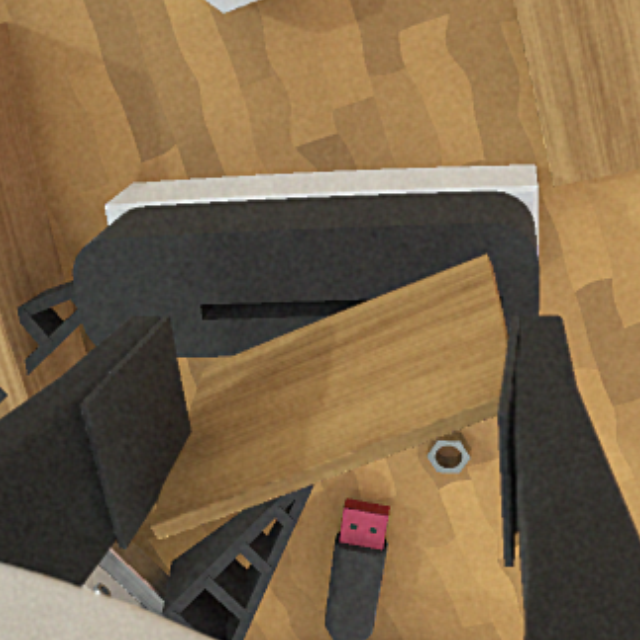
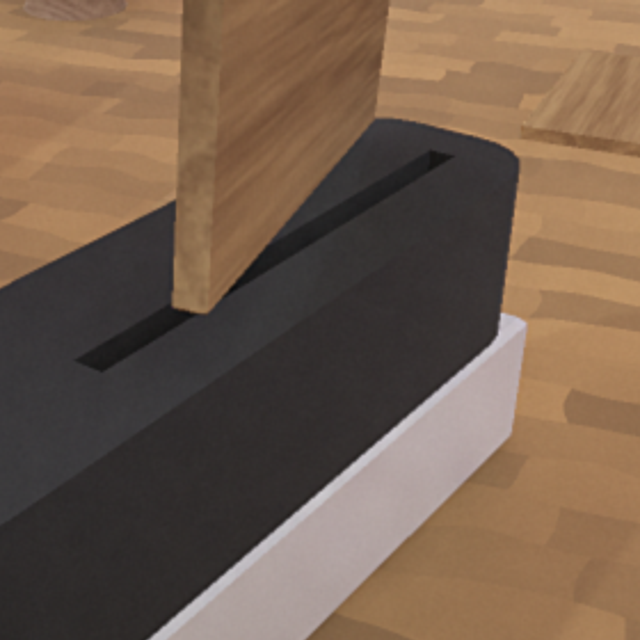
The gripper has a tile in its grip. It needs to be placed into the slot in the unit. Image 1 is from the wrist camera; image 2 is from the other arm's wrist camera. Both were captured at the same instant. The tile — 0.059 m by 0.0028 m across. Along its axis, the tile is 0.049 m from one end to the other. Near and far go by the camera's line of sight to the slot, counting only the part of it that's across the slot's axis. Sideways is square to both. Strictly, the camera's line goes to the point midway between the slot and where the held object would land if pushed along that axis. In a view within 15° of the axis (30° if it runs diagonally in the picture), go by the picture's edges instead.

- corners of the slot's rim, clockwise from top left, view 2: (73, 360), (430, 149), (455, 156), (102, 372)
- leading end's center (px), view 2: (294, 195)
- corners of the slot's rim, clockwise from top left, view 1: (199, 304), (502, 295), (502, 311), (202, 319)
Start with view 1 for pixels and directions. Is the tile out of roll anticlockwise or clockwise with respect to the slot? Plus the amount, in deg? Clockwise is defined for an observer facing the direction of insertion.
anticlockwise, 19 degrees
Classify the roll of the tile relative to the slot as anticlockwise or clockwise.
anticlockwise
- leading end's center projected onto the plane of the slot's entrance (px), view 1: (347, 307)
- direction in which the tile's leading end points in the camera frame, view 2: [-0.10, 0.81, 0.58]
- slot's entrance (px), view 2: (294, 242)
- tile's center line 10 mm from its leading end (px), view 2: (304, 88)
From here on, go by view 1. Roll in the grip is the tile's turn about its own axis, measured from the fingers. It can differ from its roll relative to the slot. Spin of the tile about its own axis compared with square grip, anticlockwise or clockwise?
anticlockwise
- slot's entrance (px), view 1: (347, 307)
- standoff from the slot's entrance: 0.48 cm
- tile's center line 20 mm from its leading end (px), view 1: (336, 370)
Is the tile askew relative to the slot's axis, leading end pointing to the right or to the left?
left
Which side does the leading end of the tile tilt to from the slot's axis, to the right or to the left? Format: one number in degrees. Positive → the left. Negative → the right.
6
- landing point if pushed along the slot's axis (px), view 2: (294, 242)
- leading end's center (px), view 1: (343, 318)
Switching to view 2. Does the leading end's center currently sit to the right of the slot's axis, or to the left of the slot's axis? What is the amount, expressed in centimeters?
0.00 cm
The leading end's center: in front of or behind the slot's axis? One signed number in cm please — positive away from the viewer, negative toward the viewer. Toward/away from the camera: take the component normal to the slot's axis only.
0.00
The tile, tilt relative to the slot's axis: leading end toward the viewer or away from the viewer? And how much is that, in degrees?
toward, 3 degrees
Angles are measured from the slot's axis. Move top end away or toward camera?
toward
